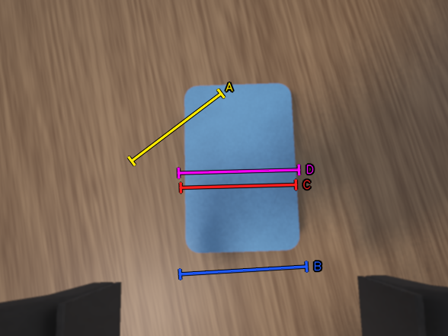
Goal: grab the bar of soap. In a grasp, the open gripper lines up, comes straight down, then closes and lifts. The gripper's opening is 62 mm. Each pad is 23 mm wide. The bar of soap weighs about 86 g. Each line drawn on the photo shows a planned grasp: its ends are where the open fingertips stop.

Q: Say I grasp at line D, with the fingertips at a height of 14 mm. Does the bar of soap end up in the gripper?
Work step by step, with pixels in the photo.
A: Open fingertips: (178, 173) and (298, 169)
Way in: clear.
The fingers overlap it by 10 mm from their tips.
Width at the pads: 52 mm
Once gripped, the pads press on it head-on.
Weight: about 86 g
Center of mass: (240, 169), 1 mm horizontally from the middle of where it's gripped
The pads can hold that.
Answer: Yes.
